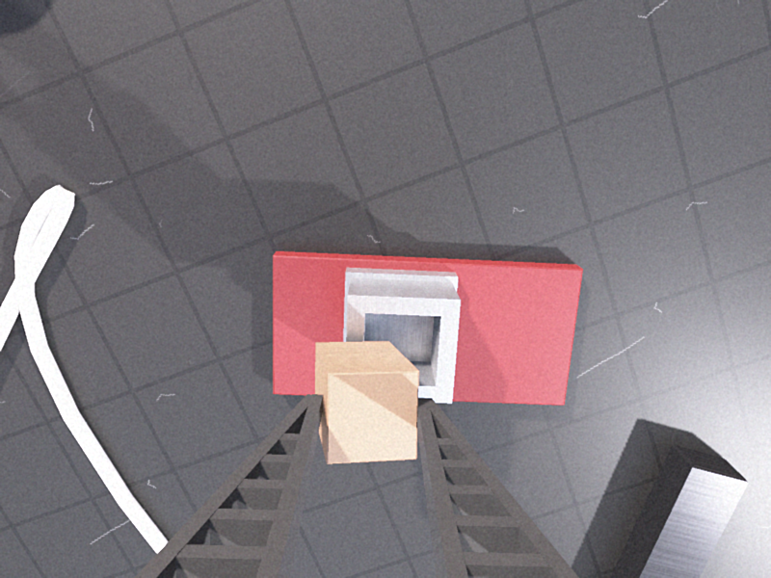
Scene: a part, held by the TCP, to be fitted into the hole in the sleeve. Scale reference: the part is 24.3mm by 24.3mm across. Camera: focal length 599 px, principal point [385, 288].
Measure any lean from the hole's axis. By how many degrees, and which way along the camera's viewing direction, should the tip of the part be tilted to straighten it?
9.1° toward the camera
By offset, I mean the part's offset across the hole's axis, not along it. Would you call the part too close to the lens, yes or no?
No
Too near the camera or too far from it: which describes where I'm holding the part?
Too far from it.
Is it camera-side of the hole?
No.
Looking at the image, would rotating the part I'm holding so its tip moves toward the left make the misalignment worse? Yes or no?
Yes
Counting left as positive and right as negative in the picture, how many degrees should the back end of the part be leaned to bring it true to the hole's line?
10.3°
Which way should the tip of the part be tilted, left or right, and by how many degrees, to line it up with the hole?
Right, 10.3 degrees
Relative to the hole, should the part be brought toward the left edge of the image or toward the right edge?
It should be brought toward the right edge.
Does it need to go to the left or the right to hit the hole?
right
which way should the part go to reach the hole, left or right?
right
